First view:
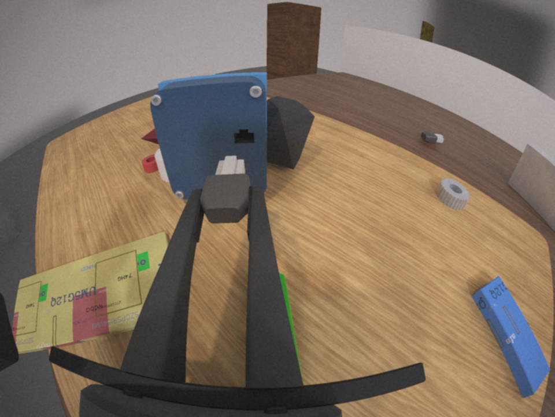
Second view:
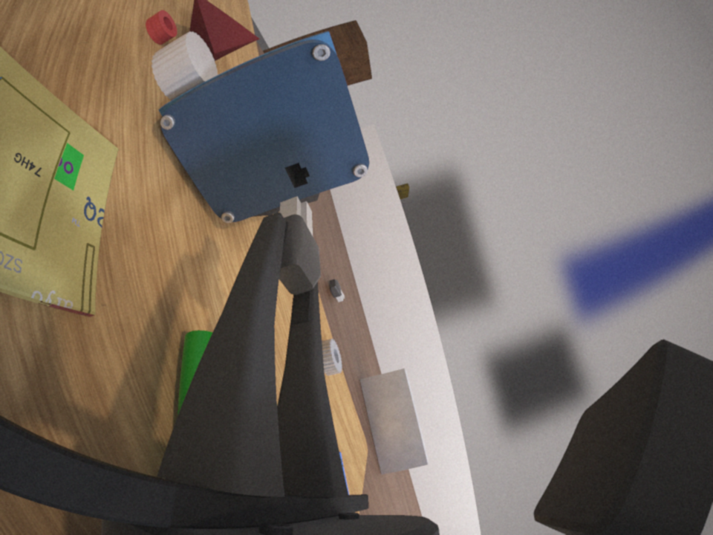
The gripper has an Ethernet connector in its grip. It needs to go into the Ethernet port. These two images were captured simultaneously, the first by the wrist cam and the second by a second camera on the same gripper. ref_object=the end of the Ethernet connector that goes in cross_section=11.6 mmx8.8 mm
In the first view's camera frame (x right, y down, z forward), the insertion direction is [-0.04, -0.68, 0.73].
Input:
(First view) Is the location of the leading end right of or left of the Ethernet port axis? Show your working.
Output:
Leading end at (232, 165), Ethernet port at (244, 138)
Gap along the axis ≈ 32.9 mm
Pushed straight in, it lands at (238, 135)
Its miss has a component of 5.9 px left
Scale that way ≈ 1.69 px/mm
Offset = 5.9 / 1.69 = 3.5 mm
Answer: Left

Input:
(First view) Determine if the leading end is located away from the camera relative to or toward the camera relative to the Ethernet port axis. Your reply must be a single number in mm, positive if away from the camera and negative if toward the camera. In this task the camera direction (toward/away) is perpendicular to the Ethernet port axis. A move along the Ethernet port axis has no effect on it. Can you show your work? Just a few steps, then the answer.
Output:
The first view: leading end at (232, 165), Ethernet port at (244, 138)
The second view: leading end at (295, 210), Ethernet port at (296, 175)
Let g be the gap along the axis, d the offset away from the first view's camera, and s the offset to the right in the first view
s ≈ -3.5 mm
In the first view it looks 13.8 mm out along the axis: 0.44 g + 0.9 d + 0.02 s = 13.8
In the second view it looks 0.1 mm across the axis (right is positive): -0.98 d + 0.19 s = 0.1
Solving: g = 33.1 mm, d = -0.8 mm
Answer: -0.8

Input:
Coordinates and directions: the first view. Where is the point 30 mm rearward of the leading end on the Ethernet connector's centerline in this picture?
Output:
(224, 208)

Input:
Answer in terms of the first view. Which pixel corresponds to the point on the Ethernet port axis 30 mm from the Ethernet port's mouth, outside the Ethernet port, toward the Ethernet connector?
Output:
(239, 164)

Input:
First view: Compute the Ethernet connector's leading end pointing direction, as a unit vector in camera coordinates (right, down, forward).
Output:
[-0.04, -0.68, 0.73]

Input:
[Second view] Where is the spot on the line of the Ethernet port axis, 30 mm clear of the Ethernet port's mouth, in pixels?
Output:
(295, 213)

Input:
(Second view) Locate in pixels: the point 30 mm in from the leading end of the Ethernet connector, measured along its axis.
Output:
(294, 270)

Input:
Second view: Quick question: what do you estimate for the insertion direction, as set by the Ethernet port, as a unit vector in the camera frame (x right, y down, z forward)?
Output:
[-0.14, -0.72, 0.68]

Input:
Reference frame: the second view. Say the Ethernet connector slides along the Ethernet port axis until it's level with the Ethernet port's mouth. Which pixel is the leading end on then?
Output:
(296, 168)
